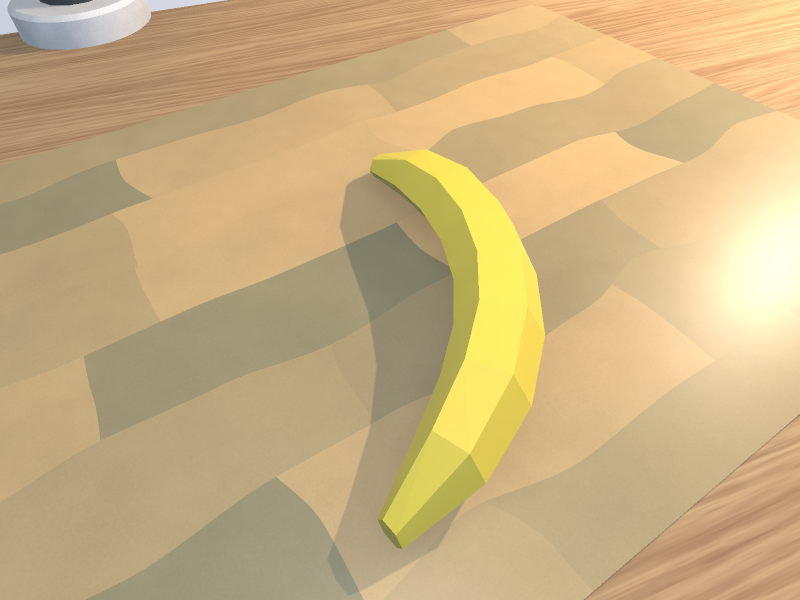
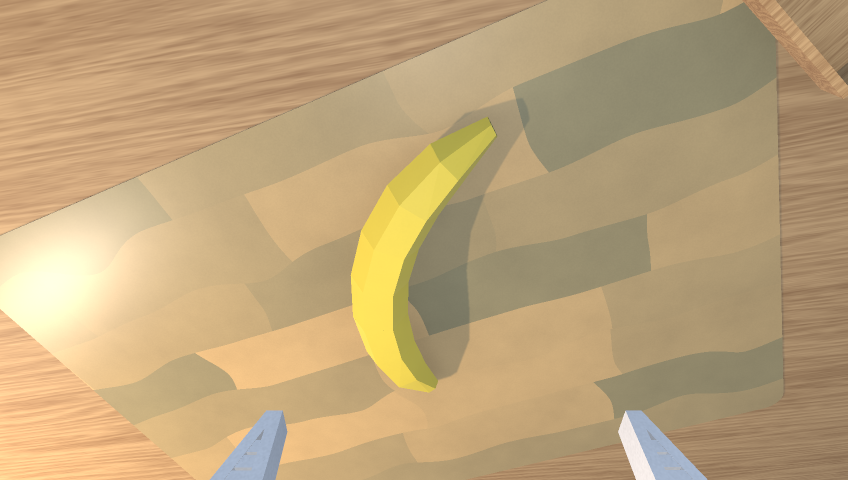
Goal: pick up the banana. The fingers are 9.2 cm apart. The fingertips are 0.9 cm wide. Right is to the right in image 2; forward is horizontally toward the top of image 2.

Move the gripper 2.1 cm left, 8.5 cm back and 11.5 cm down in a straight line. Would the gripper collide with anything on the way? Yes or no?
No
